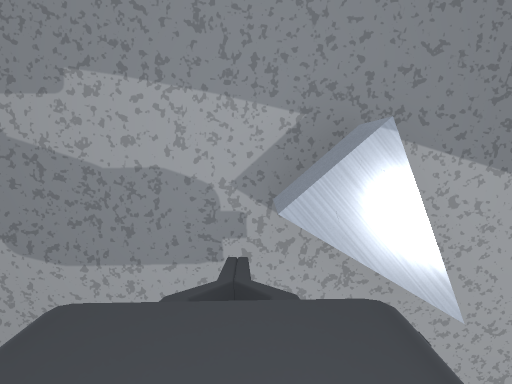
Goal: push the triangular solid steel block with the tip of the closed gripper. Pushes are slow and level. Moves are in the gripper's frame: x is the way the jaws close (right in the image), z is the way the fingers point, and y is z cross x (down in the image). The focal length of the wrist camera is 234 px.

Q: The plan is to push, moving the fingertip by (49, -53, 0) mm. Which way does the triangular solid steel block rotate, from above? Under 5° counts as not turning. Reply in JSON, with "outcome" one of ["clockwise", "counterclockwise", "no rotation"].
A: {"outcome": "clockwise"}

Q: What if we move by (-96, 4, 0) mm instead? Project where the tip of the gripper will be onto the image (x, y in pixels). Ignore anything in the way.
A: (47, 283)
